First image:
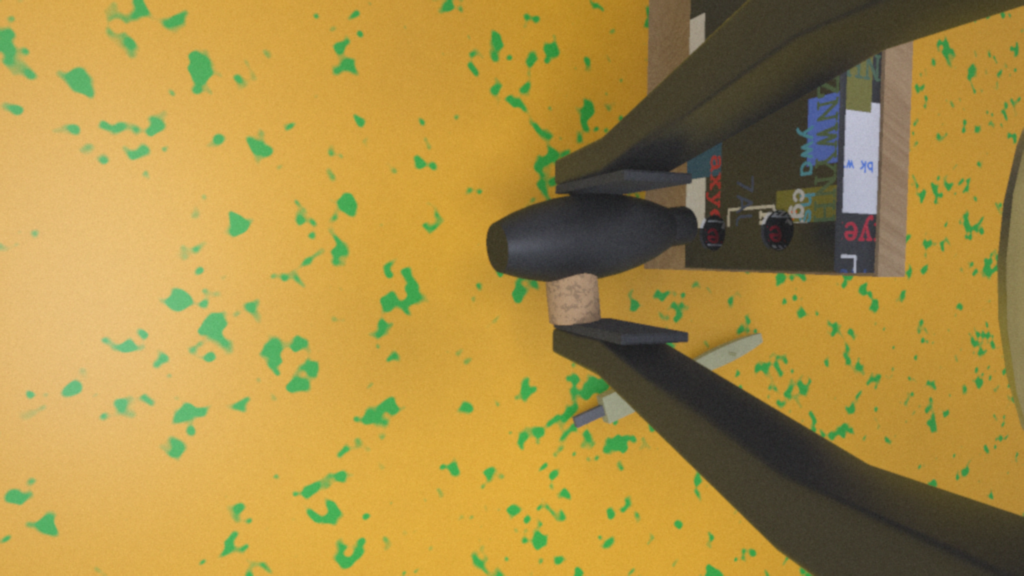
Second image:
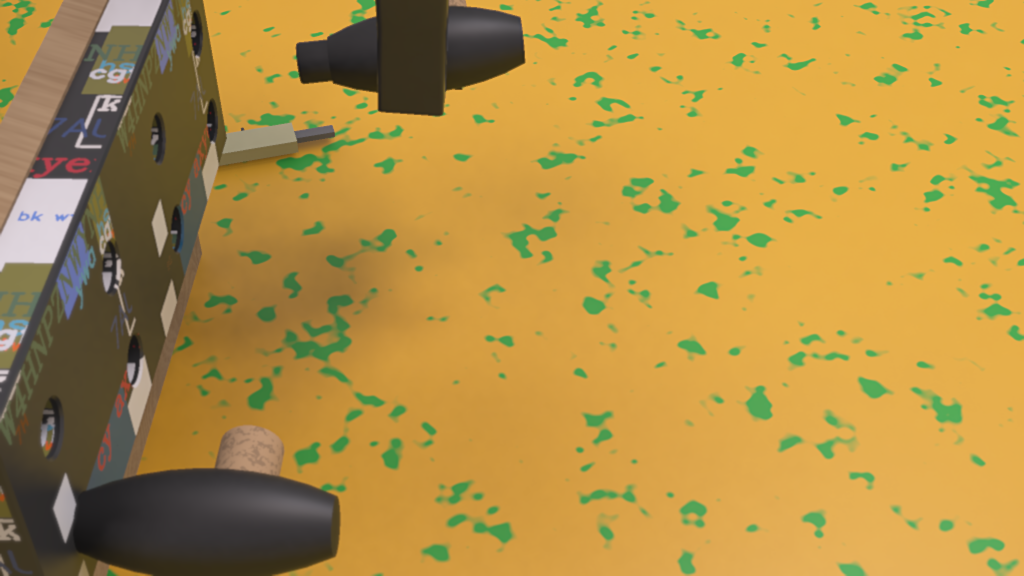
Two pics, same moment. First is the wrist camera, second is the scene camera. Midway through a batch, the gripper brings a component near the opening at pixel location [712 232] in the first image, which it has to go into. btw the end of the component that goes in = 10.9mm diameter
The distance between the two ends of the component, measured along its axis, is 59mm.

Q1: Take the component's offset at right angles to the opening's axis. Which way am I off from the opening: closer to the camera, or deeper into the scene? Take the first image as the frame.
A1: Closer to the camera.
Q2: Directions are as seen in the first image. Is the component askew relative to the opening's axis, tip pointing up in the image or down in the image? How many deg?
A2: up, 7 deg
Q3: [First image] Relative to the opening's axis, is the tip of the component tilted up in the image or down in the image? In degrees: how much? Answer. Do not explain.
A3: up, 7 deg
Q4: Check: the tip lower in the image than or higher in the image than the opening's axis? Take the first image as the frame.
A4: higher
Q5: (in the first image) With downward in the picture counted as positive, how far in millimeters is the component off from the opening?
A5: -1.9 mm
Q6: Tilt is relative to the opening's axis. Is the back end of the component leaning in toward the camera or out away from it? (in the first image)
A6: toward
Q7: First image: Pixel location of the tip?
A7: [685, 225]
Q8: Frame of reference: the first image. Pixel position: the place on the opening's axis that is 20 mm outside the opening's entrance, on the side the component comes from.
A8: [660, 231]
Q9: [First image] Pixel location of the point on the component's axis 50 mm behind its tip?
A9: [529, 243]
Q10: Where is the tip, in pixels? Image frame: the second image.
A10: [299, 63]
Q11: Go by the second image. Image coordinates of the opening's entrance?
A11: [212, 121]
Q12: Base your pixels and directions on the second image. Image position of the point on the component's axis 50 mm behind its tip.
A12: [488, 43]
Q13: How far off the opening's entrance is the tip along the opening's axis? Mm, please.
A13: 25.8 mm
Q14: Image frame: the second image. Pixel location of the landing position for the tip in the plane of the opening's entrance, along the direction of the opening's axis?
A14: [201, 62]
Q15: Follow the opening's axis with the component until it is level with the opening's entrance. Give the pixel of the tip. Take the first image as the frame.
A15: [756, 227]
